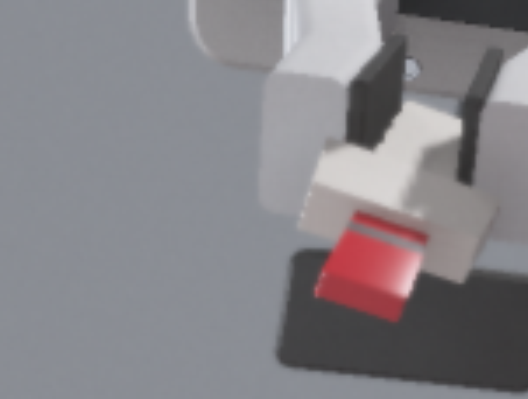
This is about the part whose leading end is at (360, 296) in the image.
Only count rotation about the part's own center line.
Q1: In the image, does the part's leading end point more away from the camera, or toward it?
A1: toward

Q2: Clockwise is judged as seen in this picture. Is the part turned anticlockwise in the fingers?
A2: no
